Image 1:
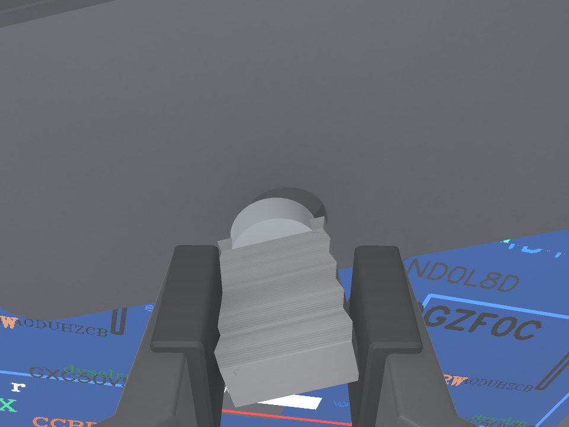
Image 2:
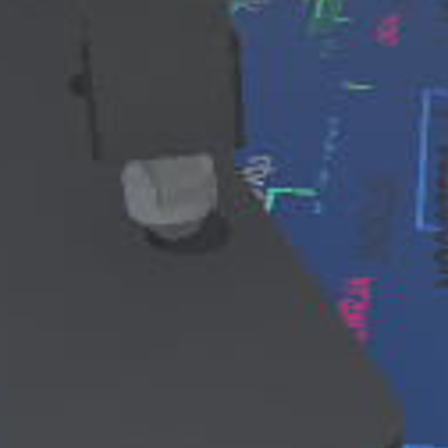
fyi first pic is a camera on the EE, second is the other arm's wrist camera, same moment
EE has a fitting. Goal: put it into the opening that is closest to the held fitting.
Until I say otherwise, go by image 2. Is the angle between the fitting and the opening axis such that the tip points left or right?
right
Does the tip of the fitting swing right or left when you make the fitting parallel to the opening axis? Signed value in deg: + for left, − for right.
+7
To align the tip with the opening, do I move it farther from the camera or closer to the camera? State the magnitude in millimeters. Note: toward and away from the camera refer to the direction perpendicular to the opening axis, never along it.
farther, 3 mm
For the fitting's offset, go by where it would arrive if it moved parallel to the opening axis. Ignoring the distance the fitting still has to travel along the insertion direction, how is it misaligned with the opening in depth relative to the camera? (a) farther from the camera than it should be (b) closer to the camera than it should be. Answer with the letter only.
b
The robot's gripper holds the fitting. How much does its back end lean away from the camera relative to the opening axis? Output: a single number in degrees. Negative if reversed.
+2
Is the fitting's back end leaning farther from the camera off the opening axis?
yes
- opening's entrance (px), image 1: (286, 220)
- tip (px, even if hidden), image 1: (272, 218)
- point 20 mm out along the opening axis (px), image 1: (291, 295)
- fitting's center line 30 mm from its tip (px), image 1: (285, 328)
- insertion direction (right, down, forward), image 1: [-0.04, -0.64, 0.77]
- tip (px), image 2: (176, 229)
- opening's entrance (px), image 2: (188, 231)
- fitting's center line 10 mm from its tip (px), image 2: (169, 181)
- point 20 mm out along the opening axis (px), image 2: (187, 134)
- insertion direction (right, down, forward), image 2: [-0.01, 0.87, 0.50]
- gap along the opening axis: 2 mm
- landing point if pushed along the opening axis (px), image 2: (177, 239)
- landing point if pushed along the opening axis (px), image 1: (272, 211)
